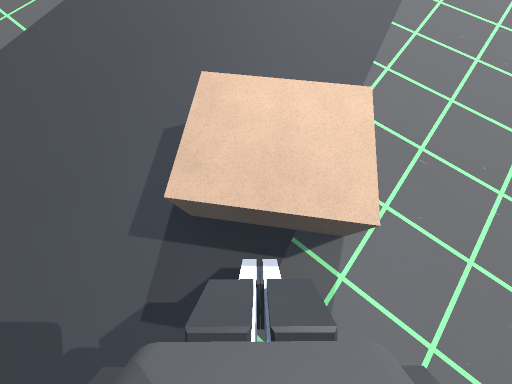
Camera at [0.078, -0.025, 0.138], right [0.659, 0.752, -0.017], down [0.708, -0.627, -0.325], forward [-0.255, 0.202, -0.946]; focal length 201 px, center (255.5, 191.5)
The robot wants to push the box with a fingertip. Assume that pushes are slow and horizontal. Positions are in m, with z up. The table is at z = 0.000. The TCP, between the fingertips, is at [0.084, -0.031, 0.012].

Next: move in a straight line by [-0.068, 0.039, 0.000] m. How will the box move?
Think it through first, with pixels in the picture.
The push goes from [259, 276] to [237, 158].
In the picture, it goes mostly up.
The center of mass is at [274, 155]. Projected to the push's height, it's at [273, 162].
The push's line passes left of the center of mass.
Pushing up, left of the center of mass, turns it clockwise.
Answer: It slides, and turns clockwise by about 30° (seen from above).
